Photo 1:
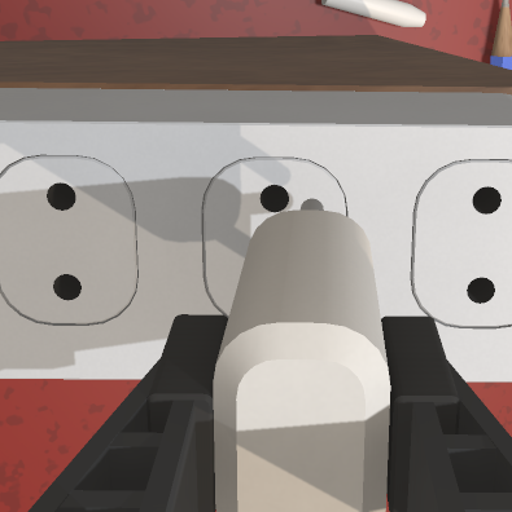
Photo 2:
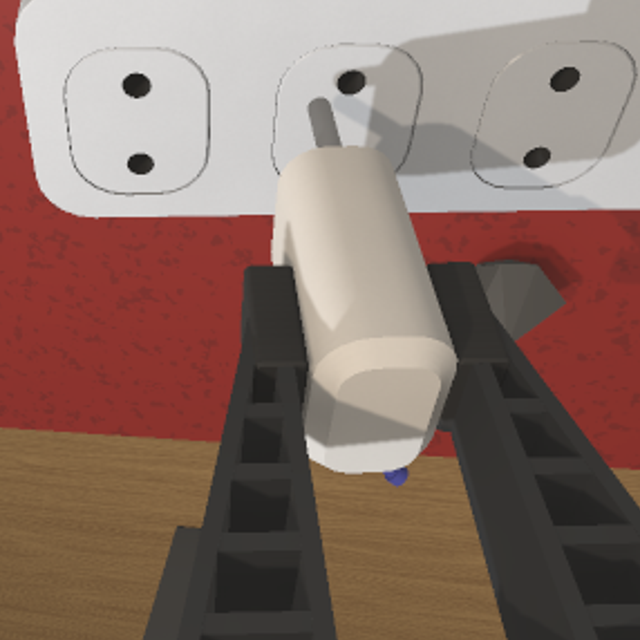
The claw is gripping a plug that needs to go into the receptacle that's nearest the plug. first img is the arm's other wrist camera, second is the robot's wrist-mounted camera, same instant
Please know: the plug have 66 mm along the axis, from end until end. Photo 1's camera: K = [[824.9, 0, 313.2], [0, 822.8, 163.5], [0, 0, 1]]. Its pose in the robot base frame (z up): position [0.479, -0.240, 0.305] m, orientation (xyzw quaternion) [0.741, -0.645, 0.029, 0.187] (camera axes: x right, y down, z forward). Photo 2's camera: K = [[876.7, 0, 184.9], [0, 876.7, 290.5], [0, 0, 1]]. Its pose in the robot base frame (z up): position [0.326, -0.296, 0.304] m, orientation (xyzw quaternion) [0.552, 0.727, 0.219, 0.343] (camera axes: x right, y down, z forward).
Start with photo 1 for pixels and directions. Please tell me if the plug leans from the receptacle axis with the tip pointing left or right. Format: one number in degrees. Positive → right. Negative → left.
1.3
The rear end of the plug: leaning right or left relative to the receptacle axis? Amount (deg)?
1.3° left
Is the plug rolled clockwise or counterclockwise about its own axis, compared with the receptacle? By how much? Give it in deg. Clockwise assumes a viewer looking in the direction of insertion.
0.0°
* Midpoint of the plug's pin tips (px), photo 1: [311, 256]
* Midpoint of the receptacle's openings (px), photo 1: [274, 244]
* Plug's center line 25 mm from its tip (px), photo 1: [308, 311]
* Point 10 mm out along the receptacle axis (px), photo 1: [272, 262]
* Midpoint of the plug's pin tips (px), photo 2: [313, 146]
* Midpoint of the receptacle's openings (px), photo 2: [345, 123]
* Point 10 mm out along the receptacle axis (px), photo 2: [352, 153]
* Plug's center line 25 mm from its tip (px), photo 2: [334, 232]
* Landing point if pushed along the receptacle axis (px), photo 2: [309, 124]
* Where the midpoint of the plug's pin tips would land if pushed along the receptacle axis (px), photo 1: [311, 243]
